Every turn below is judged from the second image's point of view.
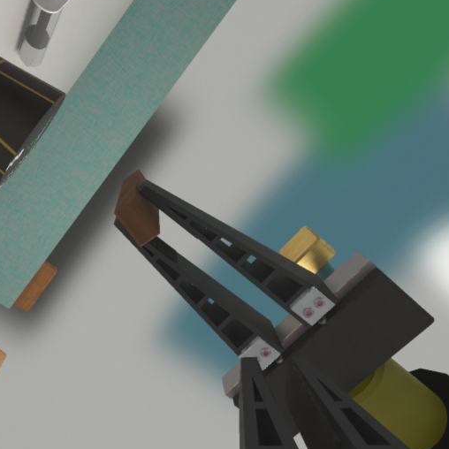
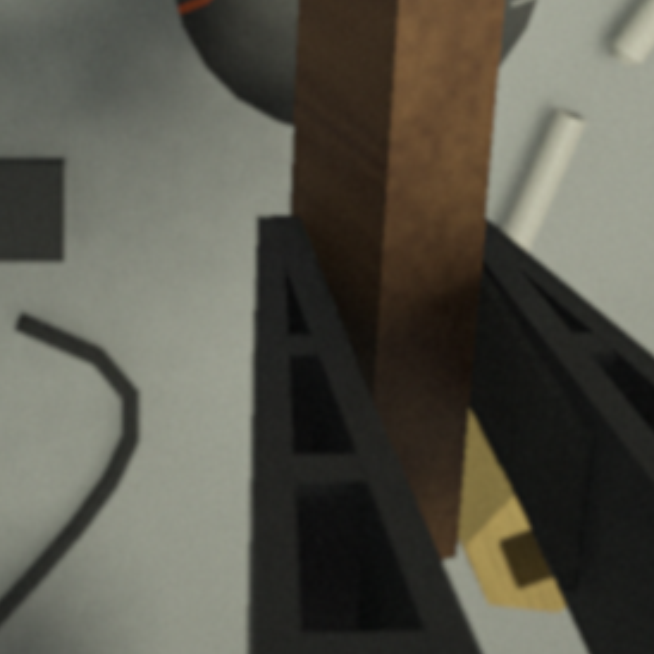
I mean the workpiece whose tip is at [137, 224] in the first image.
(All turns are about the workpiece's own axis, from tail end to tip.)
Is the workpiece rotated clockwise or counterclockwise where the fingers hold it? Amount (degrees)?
16° counterclockwise
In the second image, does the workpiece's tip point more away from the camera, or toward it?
away
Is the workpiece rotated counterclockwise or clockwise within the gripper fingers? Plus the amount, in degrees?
16° counterclockwise
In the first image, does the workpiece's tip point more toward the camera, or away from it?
toward
